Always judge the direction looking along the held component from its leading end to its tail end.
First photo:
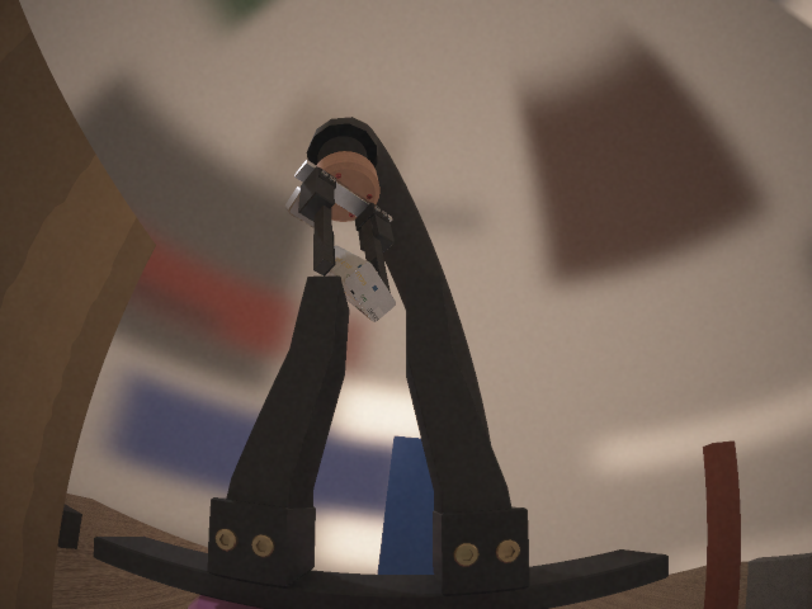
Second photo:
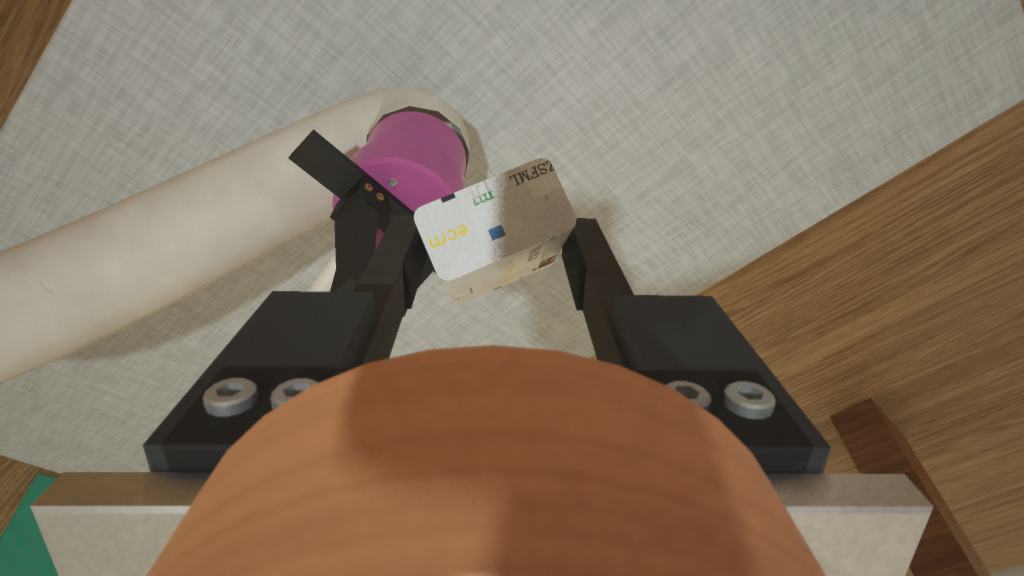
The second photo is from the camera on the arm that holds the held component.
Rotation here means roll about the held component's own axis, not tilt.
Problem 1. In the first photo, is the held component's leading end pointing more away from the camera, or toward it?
Toward
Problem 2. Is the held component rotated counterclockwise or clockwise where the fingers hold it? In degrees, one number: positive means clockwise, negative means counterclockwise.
+24
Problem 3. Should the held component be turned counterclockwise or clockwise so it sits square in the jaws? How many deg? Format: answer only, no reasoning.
Counterclockwise, 24°
